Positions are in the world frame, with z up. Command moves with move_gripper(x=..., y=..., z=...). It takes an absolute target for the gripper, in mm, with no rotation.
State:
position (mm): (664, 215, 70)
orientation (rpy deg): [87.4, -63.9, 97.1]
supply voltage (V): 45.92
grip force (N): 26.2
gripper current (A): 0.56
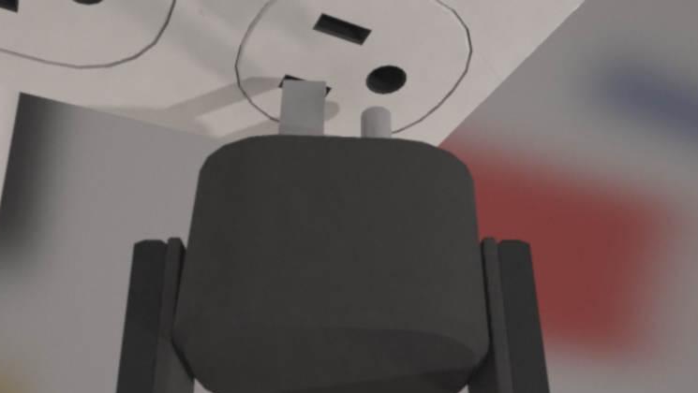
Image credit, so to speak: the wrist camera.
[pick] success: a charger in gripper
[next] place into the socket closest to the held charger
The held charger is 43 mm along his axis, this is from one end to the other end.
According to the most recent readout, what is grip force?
26.2 N

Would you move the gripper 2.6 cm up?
move_gripper(x=664, y=215, z=96)
